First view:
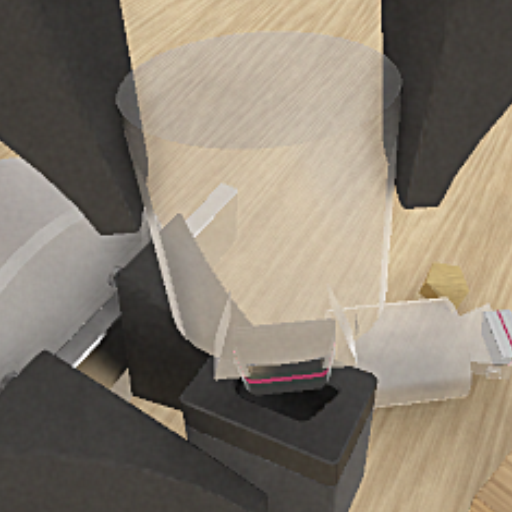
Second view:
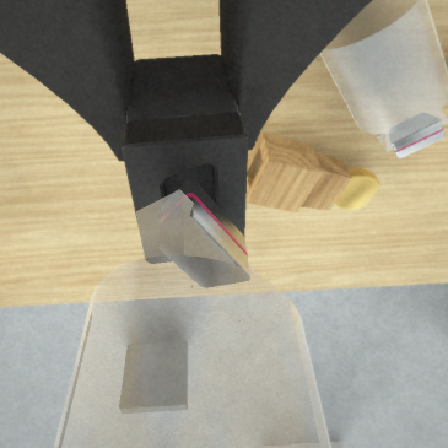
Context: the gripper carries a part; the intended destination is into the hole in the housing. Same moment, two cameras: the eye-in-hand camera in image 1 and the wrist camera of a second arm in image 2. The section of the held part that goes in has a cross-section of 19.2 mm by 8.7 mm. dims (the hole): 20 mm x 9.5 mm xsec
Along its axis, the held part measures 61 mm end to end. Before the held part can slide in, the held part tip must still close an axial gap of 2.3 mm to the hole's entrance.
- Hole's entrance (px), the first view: [280, 386]
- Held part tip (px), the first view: [286, 373]
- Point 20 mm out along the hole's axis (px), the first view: [280, 313]
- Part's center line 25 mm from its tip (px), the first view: [278, 282]
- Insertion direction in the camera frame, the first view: [-0.04, 0.76, 0.65]
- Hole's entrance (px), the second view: [191, 208]
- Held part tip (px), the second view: [201, 218]
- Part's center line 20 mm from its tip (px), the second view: [202, 319]
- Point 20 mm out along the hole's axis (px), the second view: [199, 305]
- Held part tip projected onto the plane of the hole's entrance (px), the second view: [200, 208]
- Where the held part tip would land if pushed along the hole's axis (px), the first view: [286, 380]

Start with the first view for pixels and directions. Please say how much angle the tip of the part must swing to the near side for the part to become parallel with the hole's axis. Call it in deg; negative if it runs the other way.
3

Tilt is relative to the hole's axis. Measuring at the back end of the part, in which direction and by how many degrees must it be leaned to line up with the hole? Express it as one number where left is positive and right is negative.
-3°

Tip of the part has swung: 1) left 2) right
2

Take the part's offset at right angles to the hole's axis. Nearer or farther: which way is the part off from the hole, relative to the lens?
Farther

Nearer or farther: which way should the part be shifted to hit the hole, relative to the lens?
Nearer

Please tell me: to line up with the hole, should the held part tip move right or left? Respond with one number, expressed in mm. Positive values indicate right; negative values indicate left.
-1

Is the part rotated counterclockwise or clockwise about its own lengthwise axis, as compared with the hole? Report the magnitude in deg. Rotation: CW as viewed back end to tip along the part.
Counterclockwise, 30 degrees

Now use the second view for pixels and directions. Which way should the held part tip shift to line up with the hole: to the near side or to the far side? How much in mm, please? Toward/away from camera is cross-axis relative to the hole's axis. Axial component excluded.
0 mm

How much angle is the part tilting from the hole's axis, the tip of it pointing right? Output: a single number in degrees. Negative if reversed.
4

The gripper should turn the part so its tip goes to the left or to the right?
So the tip goes to the left.
